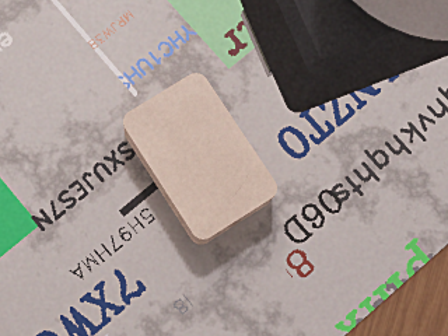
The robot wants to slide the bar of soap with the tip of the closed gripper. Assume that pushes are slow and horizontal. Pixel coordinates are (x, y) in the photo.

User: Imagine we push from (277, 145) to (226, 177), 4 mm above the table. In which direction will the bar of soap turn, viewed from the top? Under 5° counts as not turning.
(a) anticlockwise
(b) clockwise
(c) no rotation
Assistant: b
